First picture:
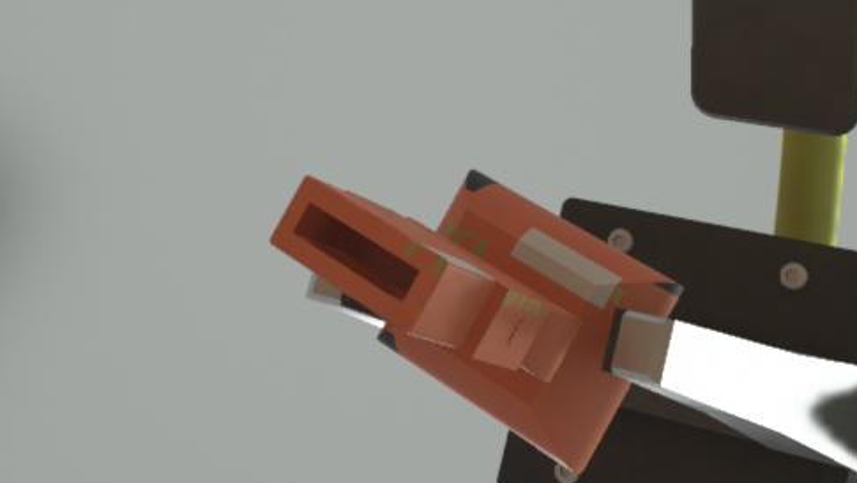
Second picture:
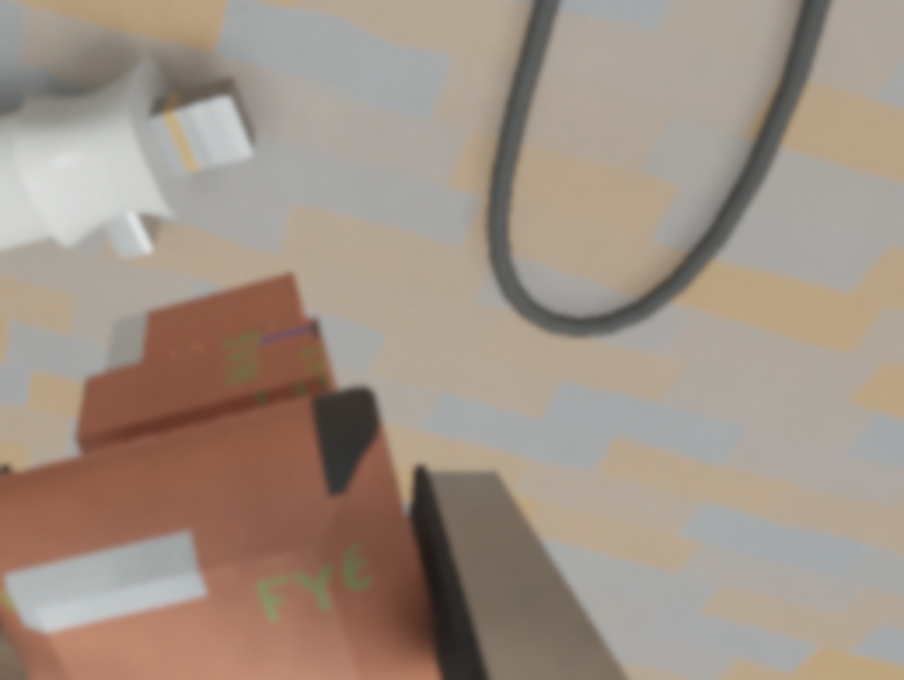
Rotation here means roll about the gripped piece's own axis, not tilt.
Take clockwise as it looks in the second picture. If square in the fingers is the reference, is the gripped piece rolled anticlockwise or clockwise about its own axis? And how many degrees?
Anticlockwise, 17°
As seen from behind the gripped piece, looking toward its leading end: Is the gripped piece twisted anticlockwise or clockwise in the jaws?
Anticlockwise
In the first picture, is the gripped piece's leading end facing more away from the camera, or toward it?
Toward
